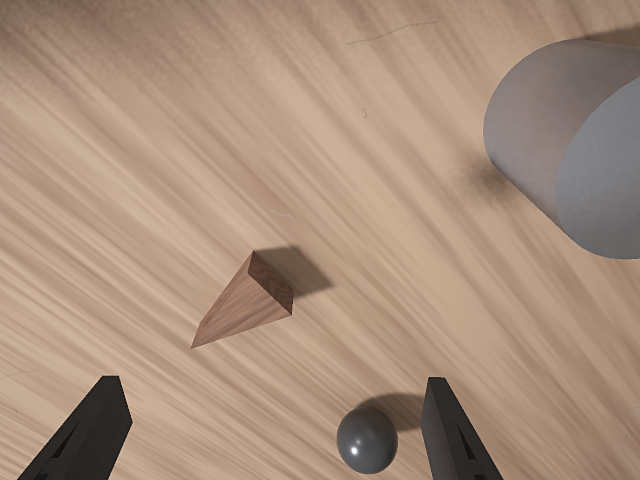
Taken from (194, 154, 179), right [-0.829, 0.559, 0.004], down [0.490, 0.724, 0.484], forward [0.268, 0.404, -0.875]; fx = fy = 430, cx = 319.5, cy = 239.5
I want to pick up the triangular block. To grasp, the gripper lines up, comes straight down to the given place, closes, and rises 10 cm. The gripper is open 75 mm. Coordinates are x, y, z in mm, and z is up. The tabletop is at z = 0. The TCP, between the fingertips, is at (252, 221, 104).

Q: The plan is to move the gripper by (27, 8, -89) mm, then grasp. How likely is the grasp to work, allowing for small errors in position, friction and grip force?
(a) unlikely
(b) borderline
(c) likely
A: b
